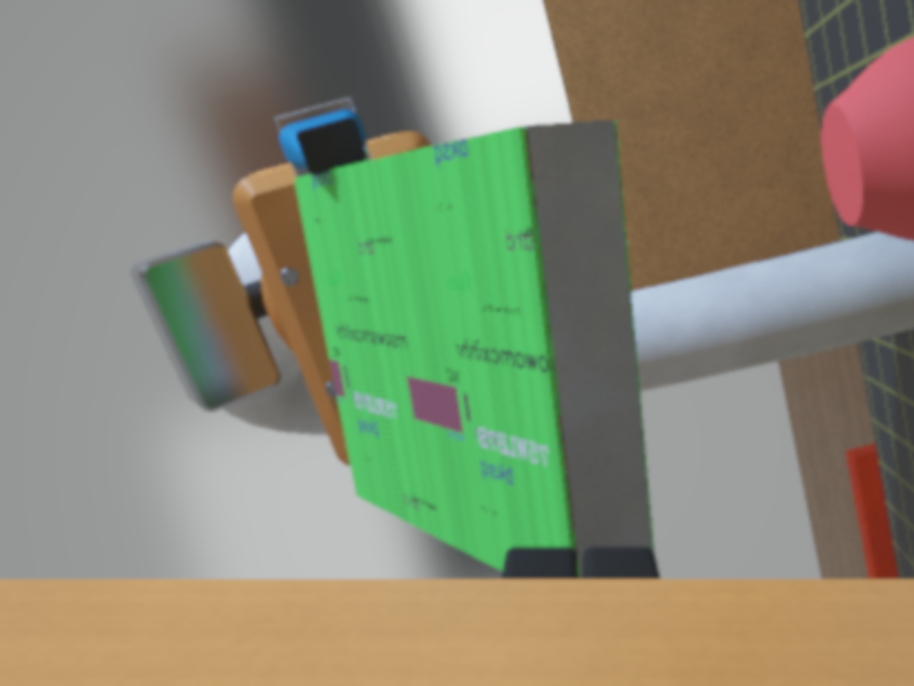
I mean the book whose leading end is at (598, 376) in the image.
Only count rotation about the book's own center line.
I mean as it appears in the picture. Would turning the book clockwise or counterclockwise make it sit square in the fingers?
counterclockwise

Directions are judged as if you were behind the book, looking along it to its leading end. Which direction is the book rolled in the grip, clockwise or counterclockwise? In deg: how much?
counterclockwise, 11 degrees
